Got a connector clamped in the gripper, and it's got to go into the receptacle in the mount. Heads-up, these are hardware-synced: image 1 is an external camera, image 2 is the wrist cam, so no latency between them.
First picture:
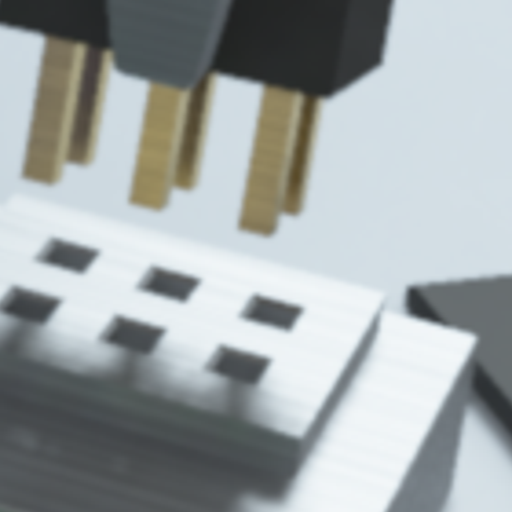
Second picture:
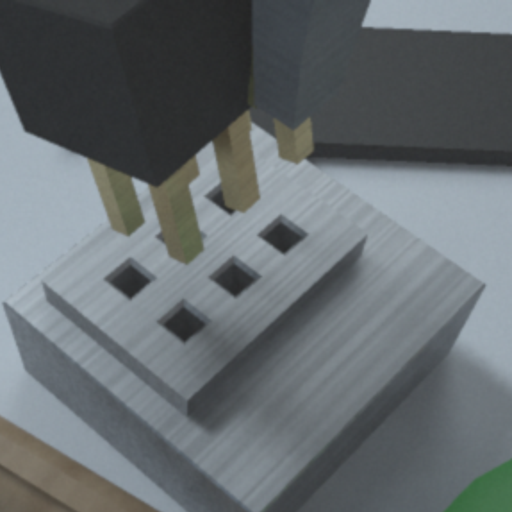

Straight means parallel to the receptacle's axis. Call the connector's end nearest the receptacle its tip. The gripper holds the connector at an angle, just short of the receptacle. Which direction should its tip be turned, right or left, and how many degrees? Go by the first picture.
Right, 3 degrees
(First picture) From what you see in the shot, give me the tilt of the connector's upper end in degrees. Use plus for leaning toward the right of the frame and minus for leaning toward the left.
3°
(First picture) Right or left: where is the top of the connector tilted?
right
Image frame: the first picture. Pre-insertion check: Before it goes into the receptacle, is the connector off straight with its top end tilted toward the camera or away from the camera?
Its top end is tilted 16° away from the camera.
